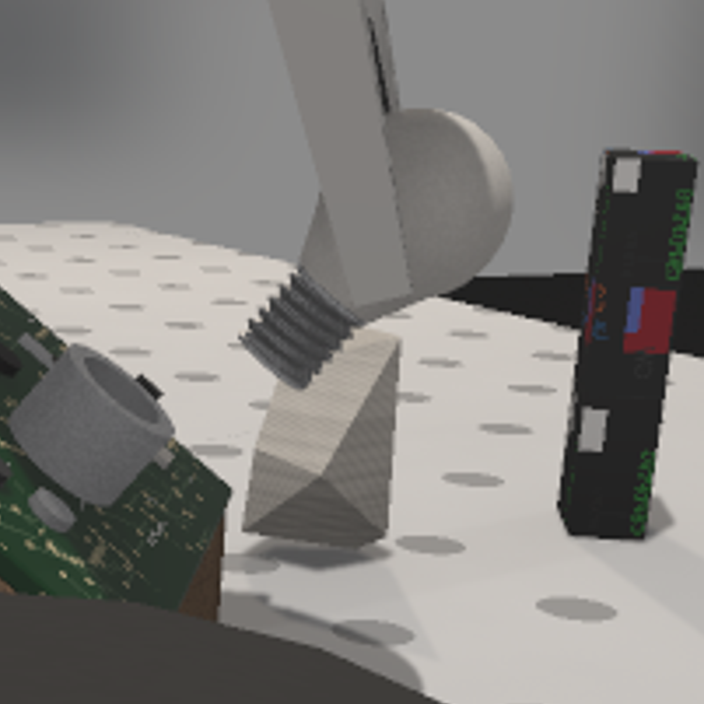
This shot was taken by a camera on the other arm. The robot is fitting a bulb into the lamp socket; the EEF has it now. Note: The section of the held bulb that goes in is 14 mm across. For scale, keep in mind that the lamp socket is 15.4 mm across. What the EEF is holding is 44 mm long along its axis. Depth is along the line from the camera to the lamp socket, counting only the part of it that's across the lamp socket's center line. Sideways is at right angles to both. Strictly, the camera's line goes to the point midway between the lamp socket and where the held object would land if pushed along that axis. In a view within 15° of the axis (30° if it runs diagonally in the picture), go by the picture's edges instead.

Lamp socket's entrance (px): (122, 389)
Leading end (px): (269, 362)
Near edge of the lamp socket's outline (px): (112, 398)
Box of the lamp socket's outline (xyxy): [84, 356, 160, 423]
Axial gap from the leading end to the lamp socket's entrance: 18.5 mm
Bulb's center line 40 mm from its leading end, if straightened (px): (461, 152)
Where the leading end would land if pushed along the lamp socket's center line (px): (187, 451)
